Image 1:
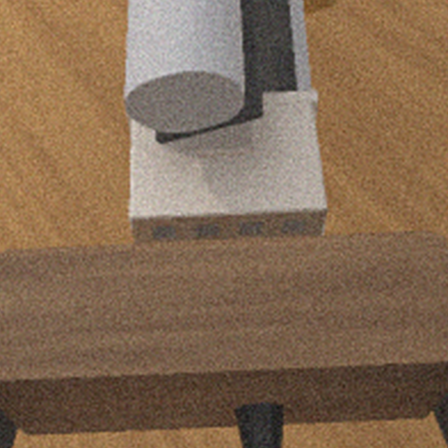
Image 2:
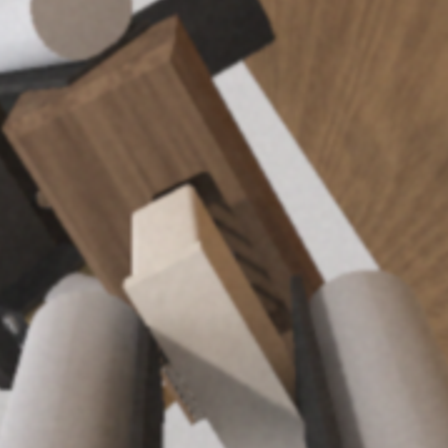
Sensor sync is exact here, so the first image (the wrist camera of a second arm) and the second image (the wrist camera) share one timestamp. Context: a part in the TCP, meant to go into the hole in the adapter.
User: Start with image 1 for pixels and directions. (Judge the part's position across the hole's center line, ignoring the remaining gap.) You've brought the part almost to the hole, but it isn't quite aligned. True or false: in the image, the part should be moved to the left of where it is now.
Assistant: False
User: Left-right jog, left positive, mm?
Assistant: -2.5 mm
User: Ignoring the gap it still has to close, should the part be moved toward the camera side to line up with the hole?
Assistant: No
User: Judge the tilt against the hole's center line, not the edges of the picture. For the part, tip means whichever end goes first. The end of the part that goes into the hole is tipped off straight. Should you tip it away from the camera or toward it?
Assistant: away
